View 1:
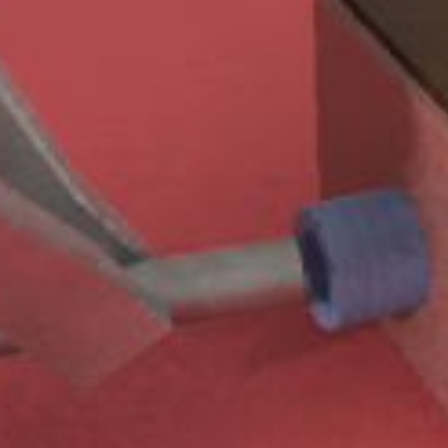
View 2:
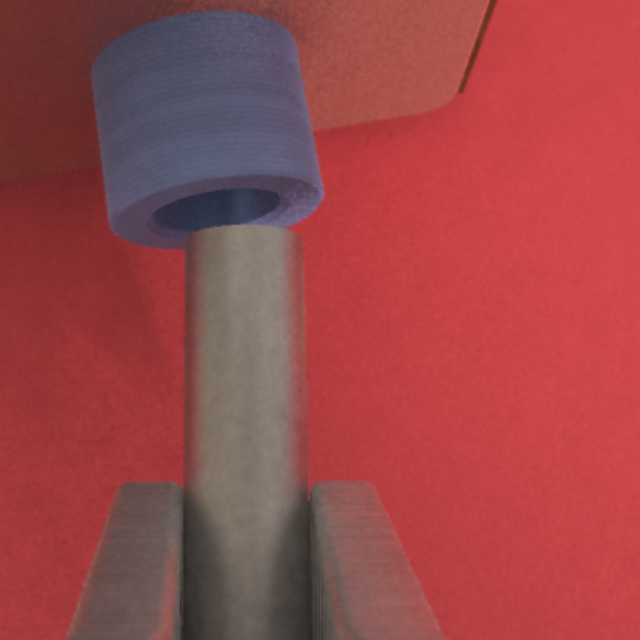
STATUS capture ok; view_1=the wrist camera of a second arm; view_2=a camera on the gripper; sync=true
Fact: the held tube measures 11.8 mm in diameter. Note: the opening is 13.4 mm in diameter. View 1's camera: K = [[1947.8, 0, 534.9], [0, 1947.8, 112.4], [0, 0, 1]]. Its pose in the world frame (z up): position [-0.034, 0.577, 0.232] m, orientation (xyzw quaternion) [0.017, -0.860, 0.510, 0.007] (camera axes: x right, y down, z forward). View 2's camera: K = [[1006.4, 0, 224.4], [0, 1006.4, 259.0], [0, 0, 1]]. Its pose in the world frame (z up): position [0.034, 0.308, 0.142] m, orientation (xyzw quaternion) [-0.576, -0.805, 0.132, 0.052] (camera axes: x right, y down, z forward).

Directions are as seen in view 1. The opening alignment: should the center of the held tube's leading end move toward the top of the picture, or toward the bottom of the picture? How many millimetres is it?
Down, 1 mm

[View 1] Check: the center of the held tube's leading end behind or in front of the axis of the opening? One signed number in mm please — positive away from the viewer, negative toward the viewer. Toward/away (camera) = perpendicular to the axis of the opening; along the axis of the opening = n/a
-3

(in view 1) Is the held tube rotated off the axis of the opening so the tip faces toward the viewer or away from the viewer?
Toward

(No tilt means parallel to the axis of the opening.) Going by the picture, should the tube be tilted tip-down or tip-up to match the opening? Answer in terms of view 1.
tip-up
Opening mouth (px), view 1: (314, 268)
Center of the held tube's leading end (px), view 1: (297, 269)
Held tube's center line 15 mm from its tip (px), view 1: (211, 284)
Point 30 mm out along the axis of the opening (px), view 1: (147, 308)
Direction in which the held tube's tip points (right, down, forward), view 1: [0.95, -0.15, 0.27]
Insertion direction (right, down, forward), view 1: [0.89, -0.19, 0.41]
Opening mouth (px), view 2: (217, 215)
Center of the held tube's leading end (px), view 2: (244, 240)
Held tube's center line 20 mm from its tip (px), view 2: (245, 444)
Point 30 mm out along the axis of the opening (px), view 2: (263, 512)
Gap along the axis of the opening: 4 mm
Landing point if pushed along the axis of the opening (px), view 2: (238, 204)
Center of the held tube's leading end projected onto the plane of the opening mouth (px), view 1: (318, 264)
